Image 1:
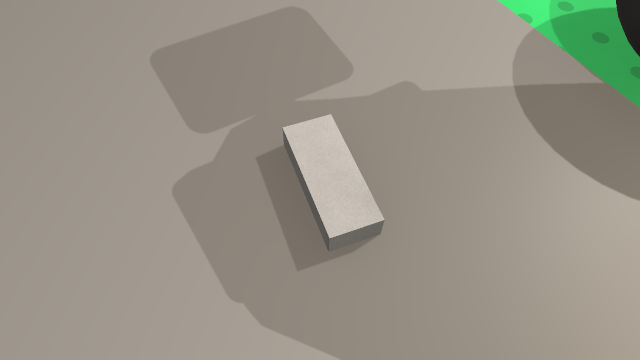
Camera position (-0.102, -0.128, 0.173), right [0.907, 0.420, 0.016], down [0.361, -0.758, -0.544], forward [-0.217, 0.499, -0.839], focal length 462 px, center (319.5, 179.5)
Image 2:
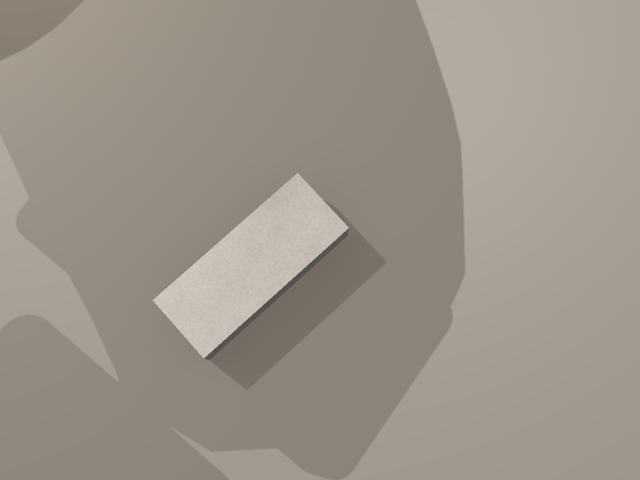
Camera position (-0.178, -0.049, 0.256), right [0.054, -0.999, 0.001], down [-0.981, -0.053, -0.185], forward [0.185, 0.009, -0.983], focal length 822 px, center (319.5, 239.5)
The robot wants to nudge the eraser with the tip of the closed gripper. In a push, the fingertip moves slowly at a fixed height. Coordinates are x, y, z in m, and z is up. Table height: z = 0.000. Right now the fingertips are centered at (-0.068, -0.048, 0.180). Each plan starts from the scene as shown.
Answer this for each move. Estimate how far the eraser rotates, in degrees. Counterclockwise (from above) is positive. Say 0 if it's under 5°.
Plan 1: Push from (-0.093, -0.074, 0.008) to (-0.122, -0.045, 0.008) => 0
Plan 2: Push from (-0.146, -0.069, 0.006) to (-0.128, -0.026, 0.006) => 45
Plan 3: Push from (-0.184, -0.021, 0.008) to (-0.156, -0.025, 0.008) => -13
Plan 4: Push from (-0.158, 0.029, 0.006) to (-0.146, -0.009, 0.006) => 10
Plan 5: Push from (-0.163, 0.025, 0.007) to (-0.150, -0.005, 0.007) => 0
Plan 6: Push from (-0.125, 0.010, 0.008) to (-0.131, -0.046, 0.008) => -33
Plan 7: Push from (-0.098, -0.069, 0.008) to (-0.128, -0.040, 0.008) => 0
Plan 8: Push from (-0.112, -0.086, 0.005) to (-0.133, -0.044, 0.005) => 0
